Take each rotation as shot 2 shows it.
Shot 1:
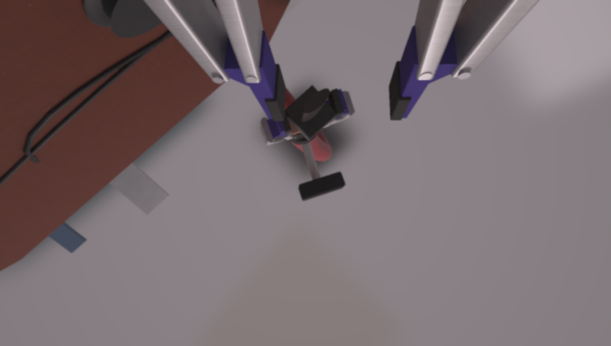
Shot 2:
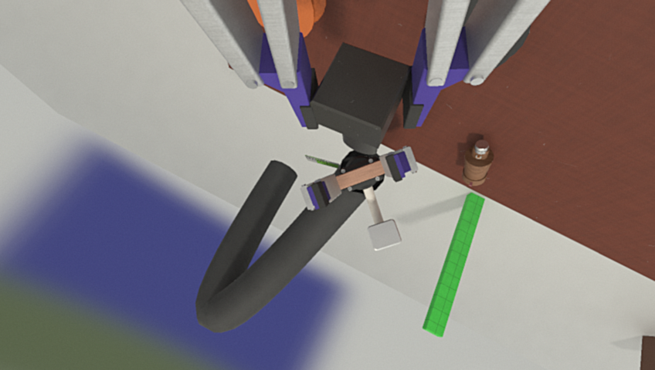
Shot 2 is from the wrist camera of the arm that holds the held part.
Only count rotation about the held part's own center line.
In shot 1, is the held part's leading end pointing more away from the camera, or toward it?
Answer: toward
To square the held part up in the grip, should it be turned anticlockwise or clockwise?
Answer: anticlockwise
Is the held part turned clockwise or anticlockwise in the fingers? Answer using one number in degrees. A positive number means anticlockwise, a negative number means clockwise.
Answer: -24
